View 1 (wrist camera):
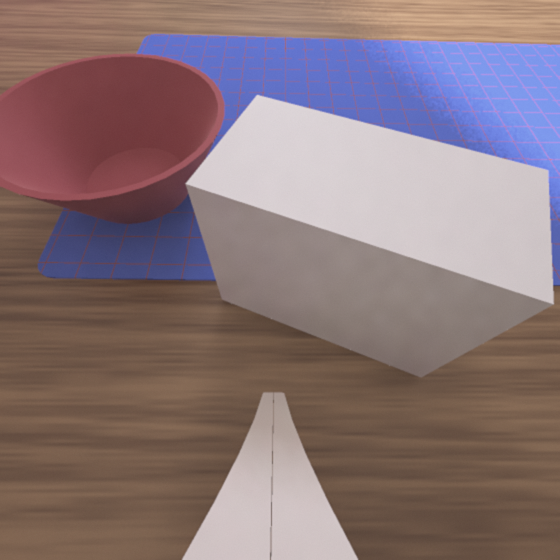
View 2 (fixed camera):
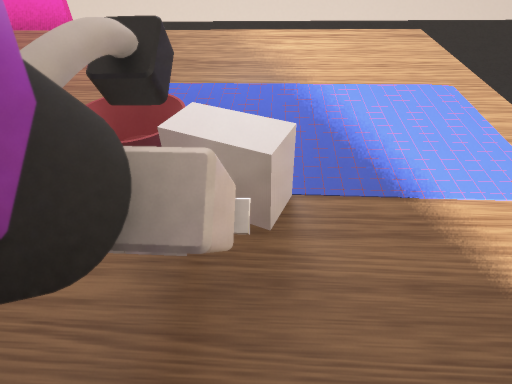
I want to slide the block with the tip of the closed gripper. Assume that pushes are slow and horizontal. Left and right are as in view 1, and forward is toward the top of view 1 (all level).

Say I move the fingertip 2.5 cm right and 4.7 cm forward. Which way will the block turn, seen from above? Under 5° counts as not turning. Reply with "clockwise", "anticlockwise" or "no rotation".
no rotation
